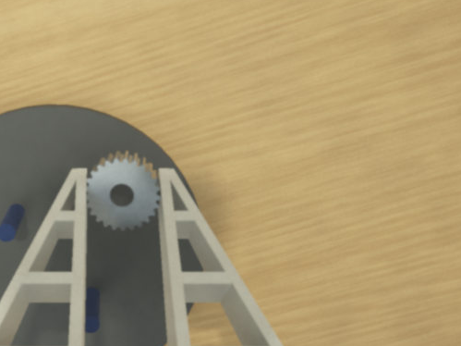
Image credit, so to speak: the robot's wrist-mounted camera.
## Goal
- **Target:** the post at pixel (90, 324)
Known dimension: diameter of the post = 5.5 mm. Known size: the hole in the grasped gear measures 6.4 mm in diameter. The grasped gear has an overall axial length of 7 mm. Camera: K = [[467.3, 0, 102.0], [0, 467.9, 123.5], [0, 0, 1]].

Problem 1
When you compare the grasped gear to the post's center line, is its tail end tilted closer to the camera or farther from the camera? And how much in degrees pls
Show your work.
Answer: Leading end at [123, 185]
10 mm back along its center line: [121, 199]
If it were straight, that would be at [125, 197]
The difference has a component of 1.7 px farther from the camera
At about 3.74 px/mm, that's 1.7 / 3.74 = 0.5 mm
Its tail end leans asin(0.5 / 10) = 3° that way, so its leading end points closer to the camera
=> 3° farther

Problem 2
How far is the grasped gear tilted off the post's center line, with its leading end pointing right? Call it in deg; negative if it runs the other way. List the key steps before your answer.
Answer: Leading end at [123, 185]
10 mm back along its center line: [121, 199]
If it were straight, that would be at [125, 197]
The difference has a component of 4.4 px left
At about 3.9 px/mm, that's 4.4 / 3.9 = 1.1 mm
Its tail end leans asin(1.1 / 10) = 6° that way, so its leading end points right
=> 6

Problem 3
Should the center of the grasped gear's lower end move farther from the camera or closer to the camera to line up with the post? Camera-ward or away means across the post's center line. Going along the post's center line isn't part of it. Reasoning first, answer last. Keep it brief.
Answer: Leading end at [123, 185], post at [90, 324]
Gap along the axis ≈ 2.3 mm
Pushed straight on, it lands at [123, 183]
Its miss has a component of 140.7 px closer to the camera
Scale that way ≈ 3.23 px/mm
Offset = 140.7 / 3.23 = 43.6 mm
=> Farther

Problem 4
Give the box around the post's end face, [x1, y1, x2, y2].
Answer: [81, 316, 99, 333]

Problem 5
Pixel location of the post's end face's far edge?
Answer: [90, 333]

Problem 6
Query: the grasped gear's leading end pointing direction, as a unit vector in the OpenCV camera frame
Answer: [0.11, -0.22, 0.97]

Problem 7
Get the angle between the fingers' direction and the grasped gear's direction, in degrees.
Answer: 39

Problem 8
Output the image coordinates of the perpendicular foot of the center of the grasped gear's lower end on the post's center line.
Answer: [90, 329]
